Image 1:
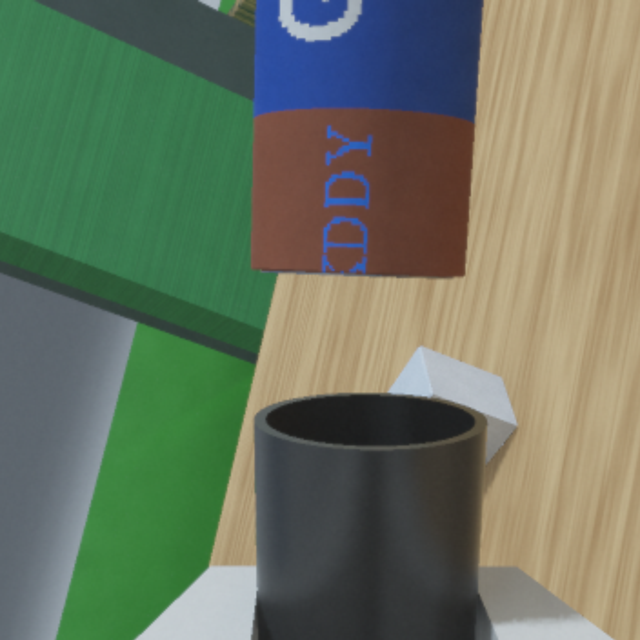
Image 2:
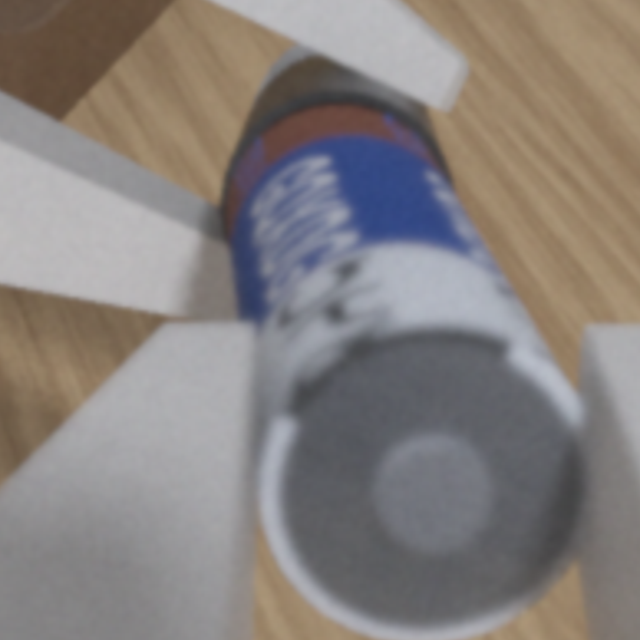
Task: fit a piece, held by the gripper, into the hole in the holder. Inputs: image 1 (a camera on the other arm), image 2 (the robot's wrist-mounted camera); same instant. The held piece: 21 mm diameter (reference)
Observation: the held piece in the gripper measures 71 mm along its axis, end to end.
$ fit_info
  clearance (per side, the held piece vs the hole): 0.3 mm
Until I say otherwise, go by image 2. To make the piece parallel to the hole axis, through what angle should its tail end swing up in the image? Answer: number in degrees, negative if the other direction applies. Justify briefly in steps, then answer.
Leading end at [337, 213]
50 mm back along its center line: [395, 384]
If it were straight, that would be at [334, 331]
The difference has a component of 54.7 px down in the image
At about 13.82 px/mm, that's 54.7 / 13.82 = 4.0 mm
Its tail end leans asin(4.0 / 50) = 5° that way, so its leading end points up in the image
Answer: 5

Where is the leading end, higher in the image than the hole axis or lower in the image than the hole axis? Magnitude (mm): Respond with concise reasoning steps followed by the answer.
Leading end at [337, 213], hole at [338, 207]
Gap along the axis ≈ 14.5 mm
Pushed straight in, it lands at [337, 190]
Its miss has a component of 17.3 px up in the image
Scale that way ≈ 9.71 px/mm
Offset = 17.3 / 9.71 = 1.8 mm
Answer: 1.8 mm higher

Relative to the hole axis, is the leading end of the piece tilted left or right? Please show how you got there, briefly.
Leading end at [337, 213]
50 mm back along its center line: [395, 384]
If it were straight, that would be at [334, 331]
The difference has a component of 61.0 px right
At about 14.21 px/mm, that's 61.0 / 14.21 = 4.3 mm
Its tail end leans asin(4.3 / 50) = 5° that way, so its leading end points left
Answer: Left
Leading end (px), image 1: [357, 275]
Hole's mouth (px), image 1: [370, 418]
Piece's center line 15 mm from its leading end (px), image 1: [364, 112]
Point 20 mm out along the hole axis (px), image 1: [374, 217]
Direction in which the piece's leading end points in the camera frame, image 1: [-0.03, 0.97, 0.25]
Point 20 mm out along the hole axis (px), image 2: [337, 242]
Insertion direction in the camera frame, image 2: [-0.01, -0.20, 0.98]
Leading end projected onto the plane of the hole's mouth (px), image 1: [355, 420]
